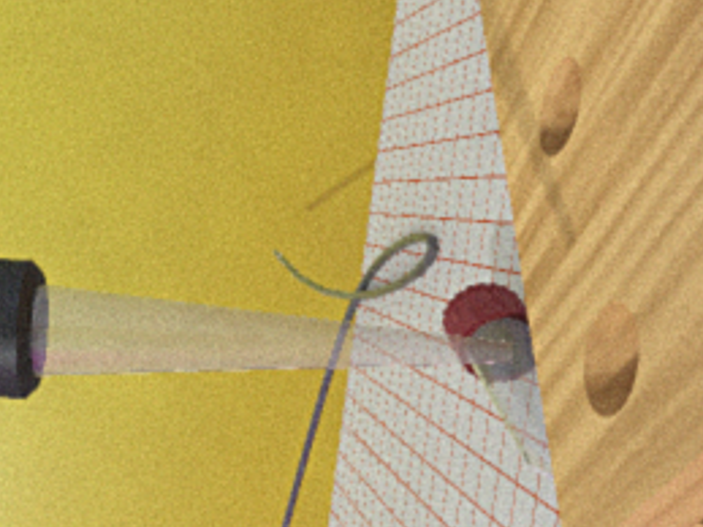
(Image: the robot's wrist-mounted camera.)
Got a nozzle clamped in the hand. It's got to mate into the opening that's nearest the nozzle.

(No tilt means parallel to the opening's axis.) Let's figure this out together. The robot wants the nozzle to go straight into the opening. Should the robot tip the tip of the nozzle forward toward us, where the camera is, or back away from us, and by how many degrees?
Back away from us, 6 degrees.
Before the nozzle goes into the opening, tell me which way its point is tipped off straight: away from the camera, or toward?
Toward
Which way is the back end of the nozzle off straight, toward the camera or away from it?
Away from the camera, by 6°.
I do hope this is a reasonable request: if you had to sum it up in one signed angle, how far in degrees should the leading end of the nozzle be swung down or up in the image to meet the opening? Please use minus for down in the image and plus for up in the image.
-3°
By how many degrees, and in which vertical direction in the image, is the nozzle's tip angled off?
3° up
